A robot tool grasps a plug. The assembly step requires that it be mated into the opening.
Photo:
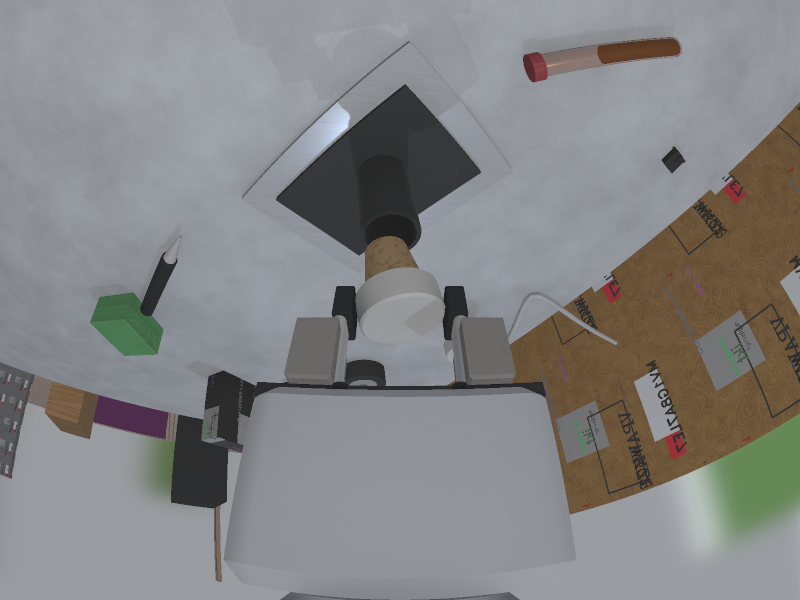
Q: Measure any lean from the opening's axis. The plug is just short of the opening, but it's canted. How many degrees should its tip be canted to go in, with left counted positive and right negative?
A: -5.0°

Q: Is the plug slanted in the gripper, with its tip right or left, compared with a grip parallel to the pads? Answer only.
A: Left

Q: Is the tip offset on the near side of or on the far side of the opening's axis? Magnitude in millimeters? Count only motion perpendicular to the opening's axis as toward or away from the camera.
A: 1 mm to the near side

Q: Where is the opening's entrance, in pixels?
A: x=390, y=234

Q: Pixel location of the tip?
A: x=386, y=251

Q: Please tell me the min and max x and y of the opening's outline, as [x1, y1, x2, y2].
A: [364, 214, 416, 253]

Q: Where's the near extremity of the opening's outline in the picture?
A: x=388, y=215

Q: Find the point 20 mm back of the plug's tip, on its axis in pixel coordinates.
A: x=394, y=286

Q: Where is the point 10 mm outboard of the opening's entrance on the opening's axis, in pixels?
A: x=392, y=249

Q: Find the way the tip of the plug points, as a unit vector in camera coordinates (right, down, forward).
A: [-0.20, -0.80, 0.57]

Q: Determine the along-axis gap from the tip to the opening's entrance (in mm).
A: 11

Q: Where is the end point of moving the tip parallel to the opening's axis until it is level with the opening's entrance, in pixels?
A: x=383, y=234

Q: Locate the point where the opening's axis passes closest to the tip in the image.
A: x=393, y=251
